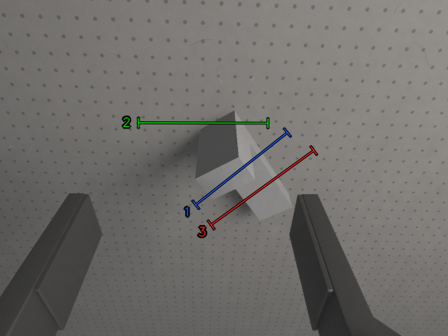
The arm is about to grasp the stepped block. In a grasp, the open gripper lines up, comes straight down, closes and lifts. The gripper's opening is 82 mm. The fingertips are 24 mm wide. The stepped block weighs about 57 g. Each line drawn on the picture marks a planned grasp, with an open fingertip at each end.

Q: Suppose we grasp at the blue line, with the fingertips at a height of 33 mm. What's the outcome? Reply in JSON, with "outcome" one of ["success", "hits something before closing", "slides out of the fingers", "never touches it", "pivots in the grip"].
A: {"outcome": "success"}
